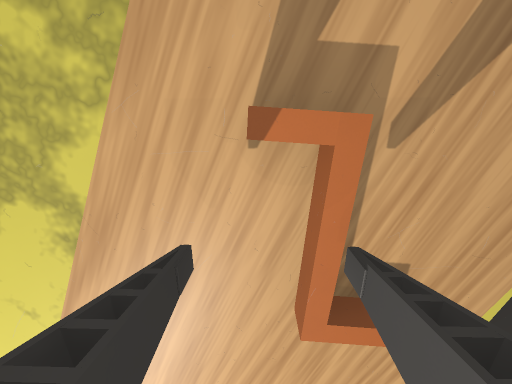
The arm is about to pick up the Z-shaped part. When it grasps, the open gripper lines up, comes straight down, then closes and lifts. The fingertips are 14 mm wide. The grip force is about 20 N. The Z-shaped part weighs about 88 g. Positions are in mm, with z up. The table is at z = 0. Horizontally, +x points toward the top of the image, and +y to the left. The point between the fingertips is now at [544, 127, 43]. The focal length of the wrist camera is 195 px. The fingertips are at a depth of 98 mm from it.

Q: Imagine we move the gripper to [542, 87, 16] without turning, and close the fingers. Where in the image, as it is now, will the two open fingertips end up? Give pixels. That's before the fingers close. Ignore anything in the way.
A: [268, 234] and [389, 235]

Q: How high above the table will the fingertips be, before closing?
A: 16 mm

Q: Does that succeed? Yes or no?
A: Yes
